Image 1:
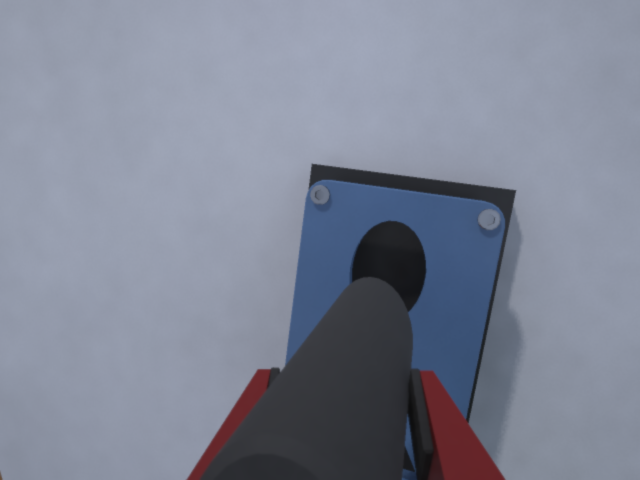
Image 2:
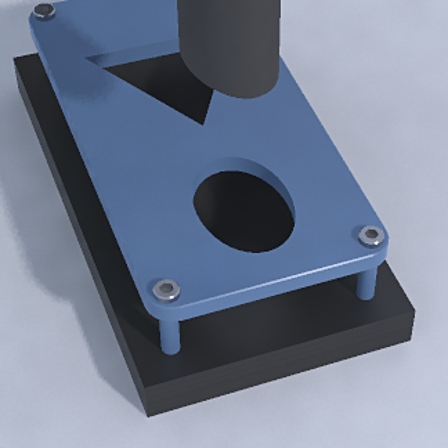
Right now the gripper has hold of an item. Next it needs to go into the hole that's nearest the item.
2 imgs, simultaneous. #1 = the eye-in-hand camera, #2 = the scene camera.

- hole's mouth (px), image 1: (386, 274)
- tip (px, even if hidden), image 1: (370, 339)
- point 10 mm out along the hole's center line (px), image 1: (384, 281)
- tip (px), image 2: (228, 60)
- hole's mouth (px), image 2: (243, 203)
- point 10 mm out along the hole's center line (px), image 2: (243, 175)
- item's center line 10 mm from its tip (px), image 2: (228, 27)
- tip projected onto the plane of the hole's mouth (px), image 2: (230, 183)
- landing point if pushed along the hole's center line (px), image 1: (385, 298)
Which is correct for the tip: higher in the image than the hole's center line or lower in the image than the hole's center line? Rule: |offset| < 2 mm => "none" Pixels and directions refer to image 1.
lower
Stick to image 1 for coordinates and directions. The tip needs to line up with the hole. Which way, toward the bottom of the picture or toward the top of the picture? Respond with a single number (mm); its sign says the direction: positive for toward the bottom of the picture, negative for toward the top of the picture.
-8
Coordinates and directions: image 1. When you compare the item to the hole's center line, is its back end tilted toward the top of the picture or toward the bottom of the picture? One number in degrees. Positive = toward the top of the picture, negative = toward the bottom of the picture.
0.0
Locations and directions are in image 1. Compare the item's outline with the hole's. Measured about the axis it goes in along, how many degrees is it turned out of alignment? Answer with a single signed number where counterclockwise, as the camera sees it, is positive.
+7.9 degrees
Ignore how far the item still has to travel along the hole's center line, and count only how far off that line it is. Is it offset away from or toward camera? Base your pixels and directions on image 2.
Away
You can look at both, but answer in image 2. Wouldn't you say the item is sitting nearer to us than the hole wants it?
No
